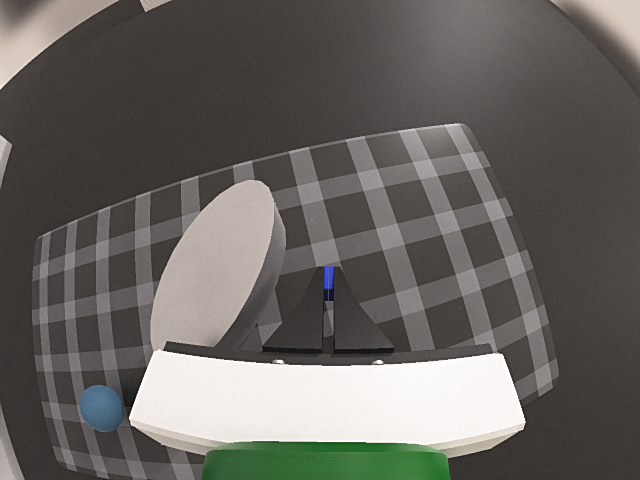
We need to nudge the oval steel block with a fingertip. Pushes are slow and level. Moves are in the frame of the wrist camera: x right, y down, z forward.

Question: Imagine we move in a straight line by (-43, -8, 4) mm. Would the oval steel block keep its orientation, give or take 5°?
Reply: No
